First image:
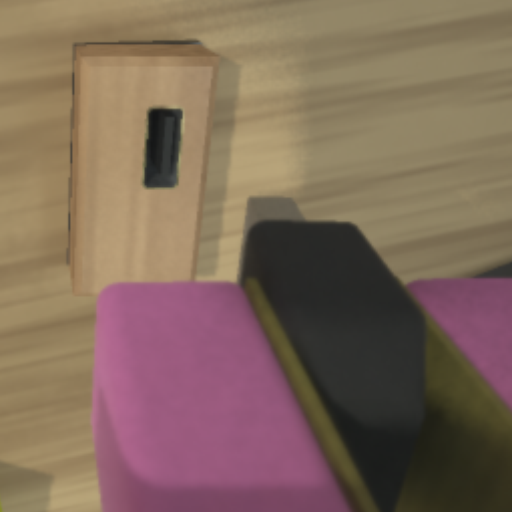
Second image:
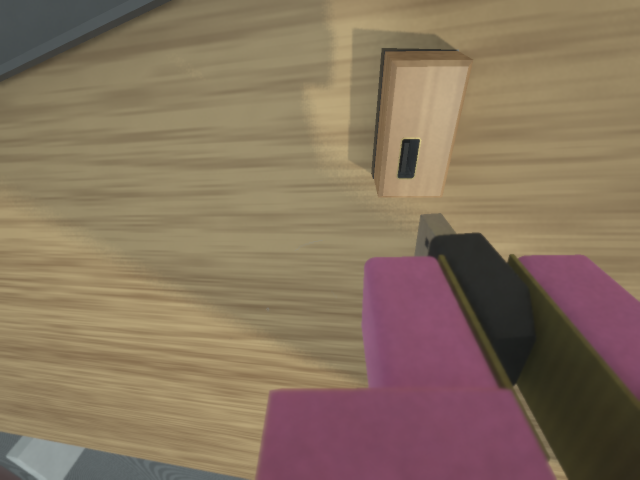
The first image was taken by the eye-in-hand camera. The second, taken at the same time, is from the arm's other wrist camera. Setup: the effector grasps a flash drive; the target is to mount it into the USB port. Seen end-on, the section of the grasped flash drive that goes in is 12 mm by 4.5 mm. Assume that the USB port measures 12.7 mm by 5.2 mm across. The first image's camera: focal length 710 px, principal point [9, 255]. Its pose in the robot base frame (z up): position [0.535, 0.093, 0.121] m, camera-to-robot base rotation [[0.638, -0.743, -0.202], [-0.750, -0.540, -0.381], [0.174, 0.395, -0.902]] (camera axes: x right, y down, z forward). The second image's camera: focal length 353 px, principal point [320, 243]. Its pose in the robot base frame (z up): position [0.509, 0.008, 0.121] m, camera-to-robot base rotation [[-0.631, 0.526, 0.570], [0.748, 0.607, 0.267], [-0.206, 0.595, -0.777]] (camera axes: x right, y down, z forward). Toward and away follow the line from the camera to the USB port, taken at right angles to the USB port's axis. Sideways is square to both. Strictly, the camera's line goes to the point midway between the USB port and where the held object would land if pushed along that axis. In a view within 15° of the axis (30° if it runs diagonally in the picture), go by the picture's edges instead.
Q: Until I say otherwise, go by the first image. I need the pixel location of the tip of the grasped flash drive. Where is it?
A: [262, 248]
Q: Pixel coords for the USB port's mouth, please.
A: [162, 148]
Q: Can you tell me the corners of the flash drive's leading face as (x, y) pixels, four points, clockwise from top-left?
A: [247, 195], [292, 196], [275, 297], [233, 296]
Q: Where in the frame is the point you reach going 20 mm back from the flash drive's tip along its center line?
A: [311, 358]
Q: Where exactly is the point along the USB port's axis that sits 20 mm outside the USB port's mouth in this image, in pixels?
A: [189, 188]
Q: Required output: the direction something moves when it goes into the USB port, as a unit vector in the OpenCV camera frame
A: [0.02, -0.40, 0.92]
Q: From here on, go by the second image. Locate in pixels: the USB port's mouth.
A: [408, 159]
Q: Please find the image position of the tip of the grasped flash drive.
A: [426, 237]
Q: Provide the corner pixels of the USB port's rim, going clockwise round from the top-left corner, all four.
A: [402, 138], [420, 138], [413, 178], [397, 178]
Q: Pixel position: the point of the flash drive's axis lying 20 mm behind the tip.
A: [466, 302]
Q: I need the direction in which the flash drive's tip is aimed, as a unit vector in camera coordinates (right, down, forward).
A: [-0.08, -0.55, 0.83]
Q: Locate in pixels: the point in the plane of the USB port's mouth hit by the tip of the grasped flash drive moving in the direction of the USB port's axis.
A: [397, 159]
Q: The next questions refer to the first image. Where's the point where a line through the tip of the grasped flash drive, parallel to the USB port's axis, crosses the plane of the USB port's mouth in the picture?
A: [184, 148]
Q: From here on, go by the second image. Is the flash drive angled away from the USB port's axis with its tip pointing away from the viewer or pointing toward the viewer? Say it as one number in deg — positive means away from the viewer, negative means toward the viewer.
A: 1
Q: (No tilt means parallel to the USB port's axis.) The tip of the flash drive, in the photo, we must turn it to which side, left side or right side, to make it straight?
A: right
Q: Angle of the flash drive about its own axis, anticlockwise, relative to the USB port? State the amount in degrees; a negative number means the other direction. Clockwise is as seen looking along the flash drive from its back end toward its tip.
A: 1
